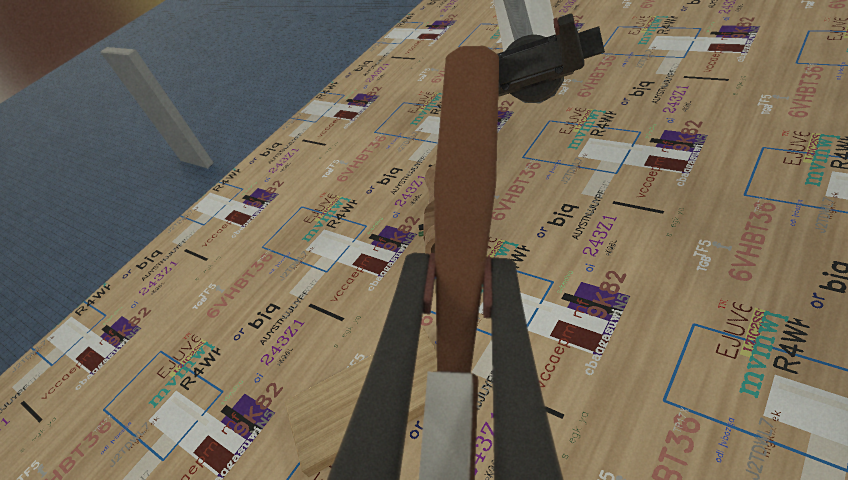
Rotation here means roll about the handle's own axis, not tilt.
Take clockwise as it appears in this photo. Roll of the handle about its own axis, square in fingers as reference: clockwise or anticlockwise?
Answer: Anticlockwise
